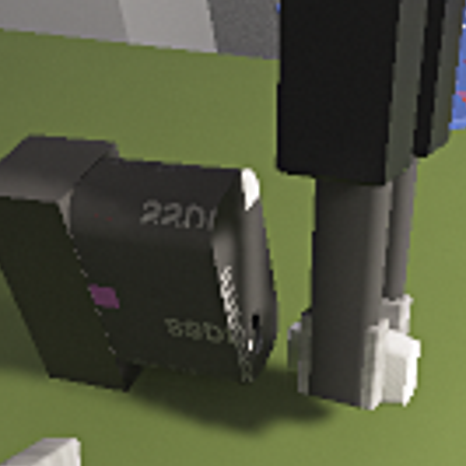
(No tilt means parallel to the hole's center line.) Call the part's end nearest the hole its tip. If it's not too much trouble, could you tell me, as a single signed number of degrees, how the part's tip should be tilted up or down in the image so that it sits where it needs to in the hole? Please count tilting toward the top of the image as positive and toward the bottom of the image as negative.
-3°
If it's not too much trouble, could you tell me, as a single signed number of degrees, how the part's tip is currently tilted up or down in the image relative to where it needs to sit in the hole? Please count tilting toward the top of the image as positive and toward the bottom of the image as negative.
+3°
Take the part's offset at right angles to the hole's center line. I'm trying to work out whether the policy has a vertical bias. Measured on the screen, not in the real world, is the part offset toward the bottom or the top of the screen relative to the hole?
Bottom
